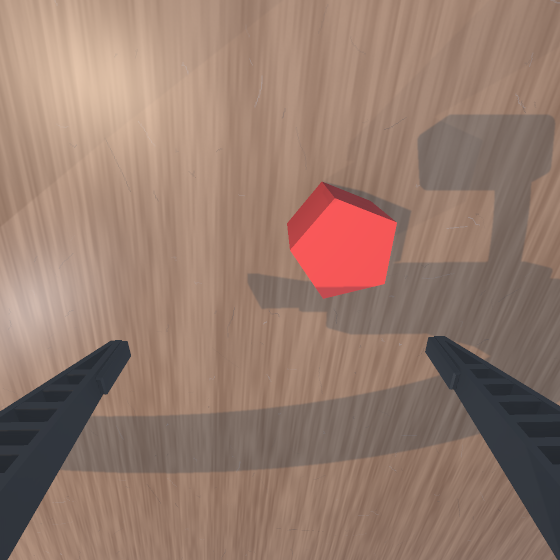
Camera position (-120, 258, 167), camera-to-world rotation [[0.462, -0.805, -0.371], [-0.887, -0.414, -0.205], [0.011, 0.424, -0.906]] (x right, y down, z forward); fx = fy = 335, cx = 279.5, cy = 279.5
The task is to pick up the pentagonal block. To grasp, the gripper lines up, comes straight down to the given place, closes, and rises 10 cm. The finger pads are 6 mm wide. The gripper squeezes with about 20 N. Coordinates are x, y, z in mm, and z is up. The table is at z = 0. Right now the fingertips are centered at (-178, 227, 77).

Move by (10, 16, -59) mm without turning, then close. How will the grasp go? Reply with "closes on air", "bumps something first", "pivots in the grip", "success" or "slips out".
bumps something first

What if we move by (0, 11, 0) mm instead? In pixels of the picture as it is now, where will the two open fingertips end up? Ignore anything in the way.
(96, 334) and (398, 330)

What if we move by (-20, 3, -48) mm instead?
(151, 315) and (353, 312)
